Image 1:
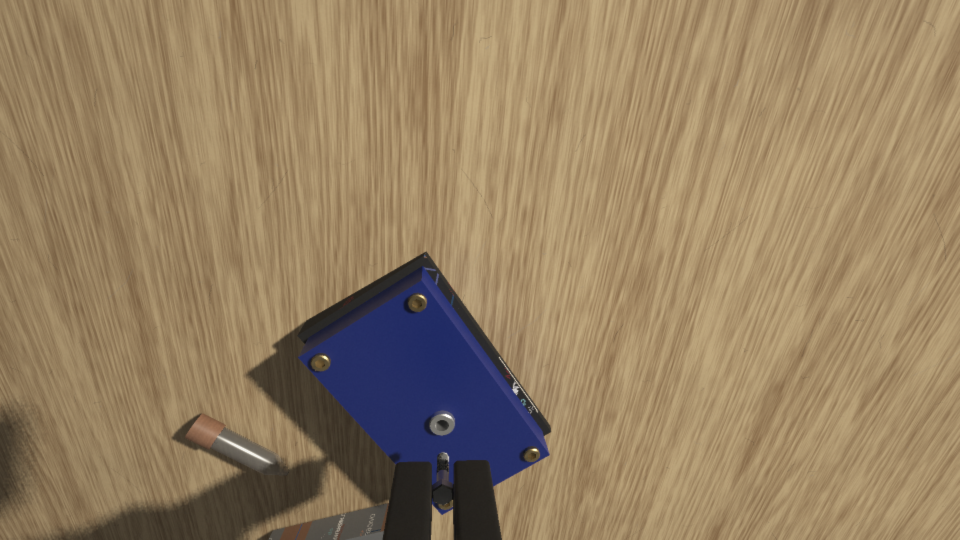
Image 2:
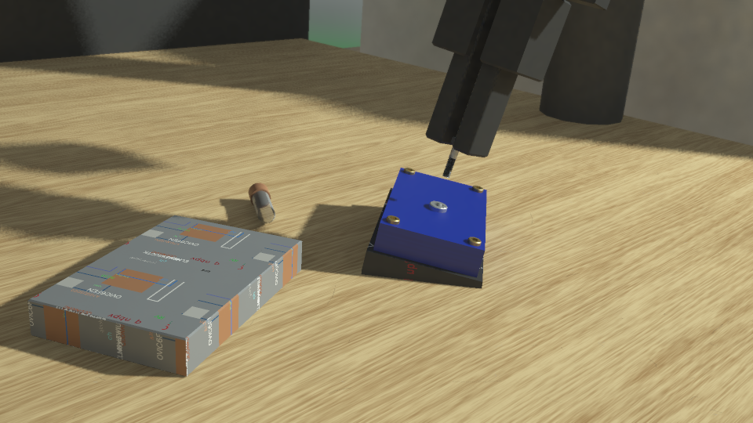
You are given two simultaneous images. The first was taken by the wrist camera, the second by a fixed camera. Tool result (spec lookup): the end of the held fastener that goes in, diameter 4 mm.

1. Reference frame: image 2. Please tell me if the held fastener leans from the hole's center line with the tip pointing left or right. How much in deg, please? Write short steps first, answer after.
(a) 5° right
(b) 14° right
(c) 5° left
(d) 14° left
Tip at [445, 176]
10 mm back along its center line: [452, 157]
If it were straight, that would be at [450, 158]
The difference has a component of 1.6 px right
At about 2.01 px/mm, that's 1.6 / 2.01 = 0.8 mm
Its rear end leans asin(0.8 / 10) = 5° that way, so its tip points left
Answer: c

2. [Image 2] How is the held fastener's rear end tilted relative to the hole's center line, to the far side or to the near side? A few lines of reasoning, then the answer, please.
If it were straight, the held fastener would be seen about 72° from end-on
It's seen about 81° from end-on
Its rear end leans 81 - 72 = 9° to the far side, so its tip points to the near side
Answer: far side

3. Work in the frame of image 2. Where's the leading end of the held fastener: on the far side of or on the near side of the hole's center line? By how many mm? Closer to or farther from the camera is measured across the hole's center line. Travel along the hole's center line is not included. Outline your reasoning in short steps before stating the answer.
Image 2: tip at [445, 176], hole at [438, 204]
Image 1: tip at [442, 457], hole at [442, 425]
Let g be the gap along the axis, d the offset away from image 2's camera, and s the offset to the right in image 2
s ≈ -0.3 mm
In image 2 it looks 14.5 mm out along the axis: 0.94 g + 0.34 d = 14.5
In image 1 it looks 10.2 mm out along the axis: 0.62 g - 0.67 d - 0.41 s = 10.2
Solving: g = 15.6 mm, d = -0.6 mm
Answer: near side, 0.6 mm
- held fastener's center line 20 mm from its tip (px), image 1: [442, 495]
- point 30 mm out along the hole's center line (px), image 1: [443, 489]
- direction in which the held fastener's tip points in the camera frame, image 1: [-0.07, -0.17, 0.98]
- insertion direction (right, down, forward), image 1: [-0.09, -0.34, 0.94]
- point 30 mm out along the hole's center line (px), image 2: [453, 149]
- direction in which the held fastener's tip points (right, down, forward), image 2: [-0.32, 0.92, 0.22]
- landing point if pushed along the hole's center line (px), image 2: [438, 204]
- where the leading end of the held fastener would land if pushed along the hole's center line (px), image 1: [442, 427]
